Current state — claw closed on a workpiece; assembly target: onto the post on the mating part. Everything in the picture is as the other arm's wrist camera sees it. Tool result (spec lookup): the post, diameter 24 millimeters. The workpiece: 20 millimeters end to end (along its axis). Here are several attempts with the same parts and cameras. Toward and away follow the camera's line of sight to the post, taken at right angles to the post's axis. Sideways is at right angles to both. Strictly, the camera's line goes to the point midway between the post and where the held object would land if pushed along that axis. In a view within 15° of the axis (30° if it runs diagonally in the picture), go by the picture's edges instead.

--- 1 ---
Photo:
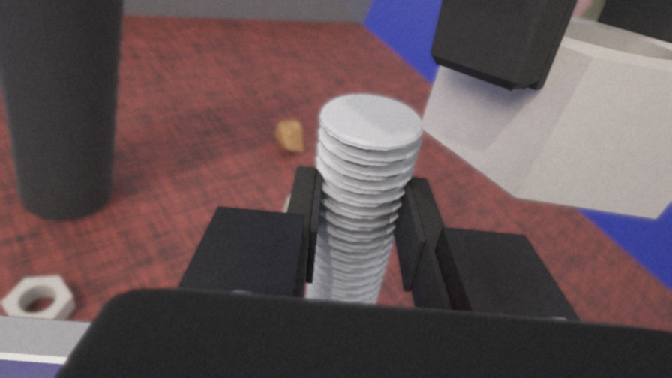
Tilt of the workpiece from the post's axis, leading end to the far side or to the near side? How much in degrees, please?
Near side, 5°

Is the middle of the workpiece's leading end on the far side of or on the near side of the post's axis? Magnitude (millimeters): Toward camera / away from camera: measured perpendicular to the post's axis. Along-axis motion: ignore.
Near side, 3 mm
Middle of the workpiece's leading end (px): (532, 146)
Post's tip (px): (372, 116)
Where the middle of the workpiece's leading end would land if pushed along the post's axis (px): (523, 164)
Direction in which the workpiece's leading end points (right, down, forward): [-0.16, 0.80, 0.58]

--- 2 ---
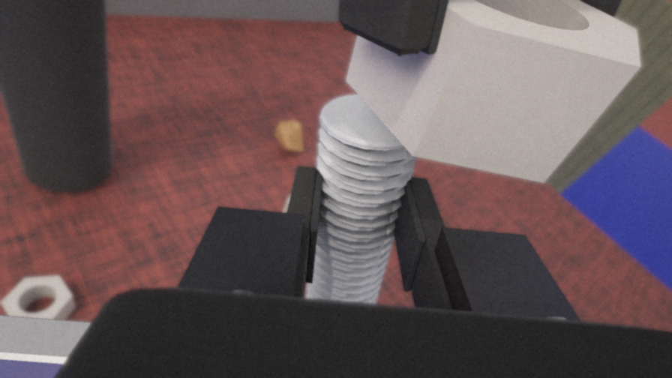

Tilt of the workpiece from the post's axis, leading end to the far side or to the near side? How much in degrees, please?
Far side, 3°

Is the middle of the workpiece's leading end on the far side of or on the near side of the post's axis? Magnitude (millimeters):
Near side, 4 mm
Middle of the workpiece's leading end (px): (456, 106)
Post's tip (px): (372, 116)
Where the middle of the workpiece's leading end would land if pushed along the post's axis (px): (445, 140)
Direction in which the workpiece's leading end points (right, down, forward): [-0.21, 0.69, 0.69]

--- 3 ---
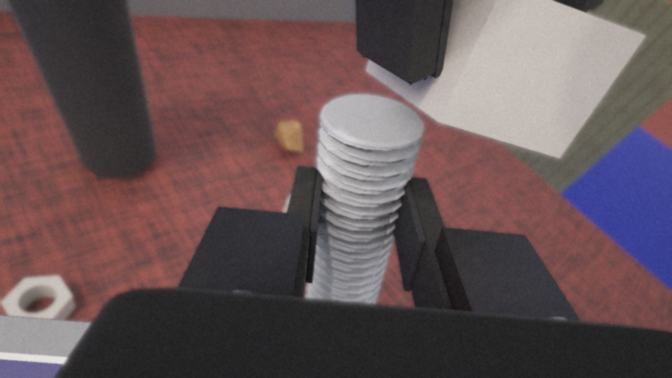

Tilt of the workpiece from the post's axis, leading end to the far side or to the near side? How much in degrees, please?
Near side, 10°
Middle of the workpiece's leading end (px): (466, 102)
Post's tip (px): (372, 116)
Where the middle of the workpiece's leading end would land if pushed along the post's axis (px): (456, 130)
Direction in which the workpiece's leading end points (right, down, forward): [-0.29, 0.80, 0.52]

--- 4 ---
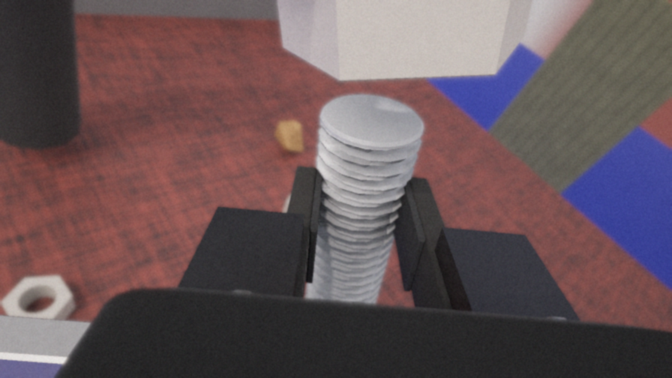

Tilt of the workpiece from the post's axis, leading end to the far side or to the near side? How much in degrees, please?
Near side, 2°

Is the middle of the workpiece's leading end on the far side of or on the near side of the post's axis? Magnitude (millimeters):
Near side, 3 mm
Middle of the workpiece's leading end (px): (401, 43)
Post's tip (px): (372, 116)
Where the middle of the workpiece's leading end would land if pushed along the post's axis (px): (385, 124)
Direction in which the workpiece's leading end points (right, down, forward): [0.05, 0.80, 0.59]

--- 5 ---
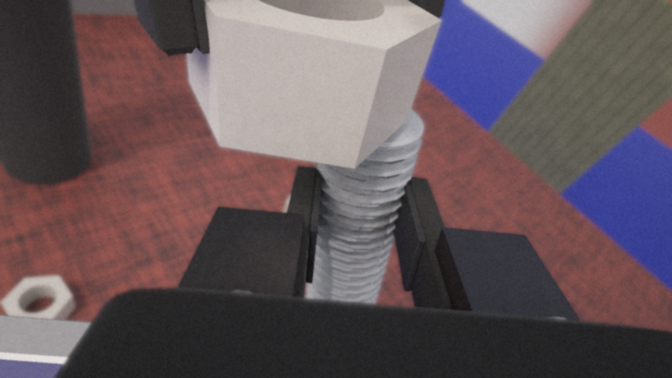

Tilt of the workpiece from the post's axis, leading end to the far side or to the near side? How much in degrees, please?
Far side, 2°

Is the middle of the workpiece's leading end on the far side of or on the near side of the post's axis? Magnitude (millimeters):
Near side, 5 mm
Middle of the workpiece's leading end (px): (300, 103)
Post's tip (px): (372, 116)
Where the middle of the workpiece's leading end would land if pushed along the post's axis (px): (299, 120)
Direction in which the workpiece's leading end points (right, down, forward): [-0.18, 0.73, 0.66]

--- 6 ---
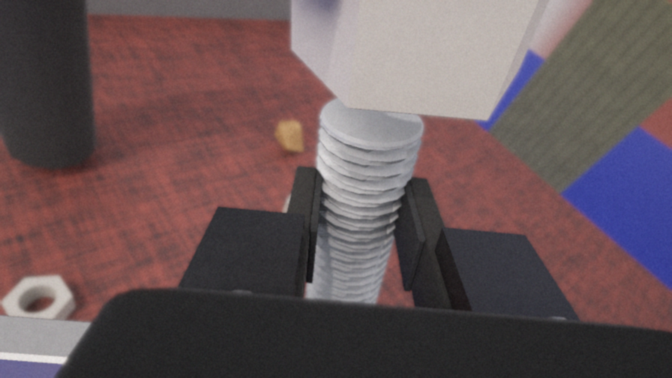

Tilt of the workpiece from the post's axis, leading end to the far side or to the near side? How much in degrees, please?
Far side, 4°

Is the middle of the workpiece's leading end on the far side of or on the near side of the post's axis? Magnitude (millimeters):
Near side, 2 mm
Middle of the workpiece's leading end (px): (405, 61)
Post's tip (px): (372, 116)
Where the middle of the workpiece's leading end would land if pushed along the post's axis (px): (392, 123)
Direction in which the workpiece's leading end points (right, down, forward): [-0.08, 0.71, 0.70]
